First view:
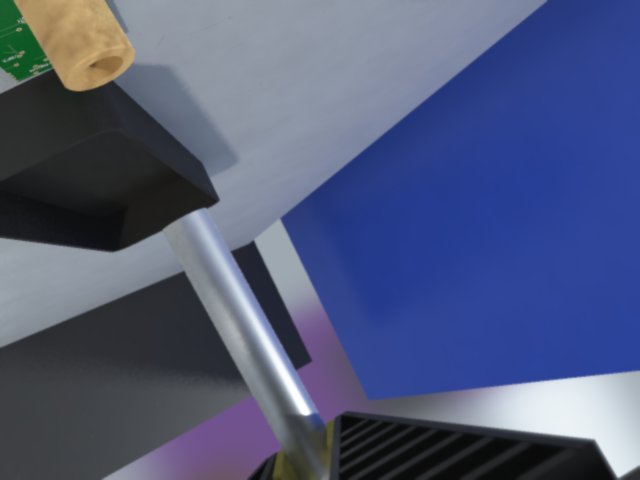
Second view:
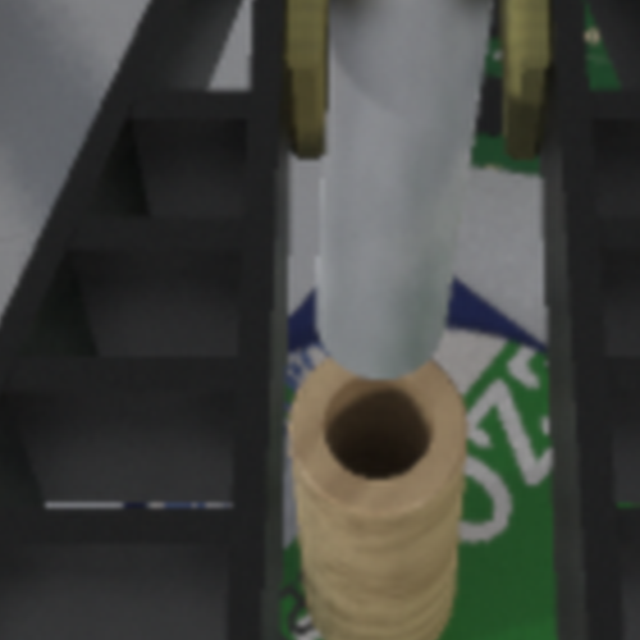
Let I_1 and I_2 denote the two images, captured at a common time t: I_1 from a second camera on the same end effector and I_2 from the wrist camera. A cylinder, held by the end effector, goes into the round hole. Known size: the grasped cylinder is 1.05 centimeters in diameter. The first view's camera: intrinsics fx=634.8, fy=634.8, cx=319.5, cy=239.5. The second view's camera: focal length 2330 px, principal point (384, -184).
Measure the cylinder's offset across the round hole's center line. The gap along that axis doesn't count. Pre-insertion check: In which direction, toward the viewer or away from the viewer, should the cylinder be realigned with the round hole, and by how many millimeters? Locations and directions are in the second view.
Away from the viewer, 5 mm
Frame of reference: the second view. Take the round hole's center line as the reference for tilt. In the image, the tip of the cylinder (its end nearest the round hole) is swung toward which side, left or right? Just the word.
left
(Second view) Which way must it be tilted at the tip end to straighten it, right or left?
right
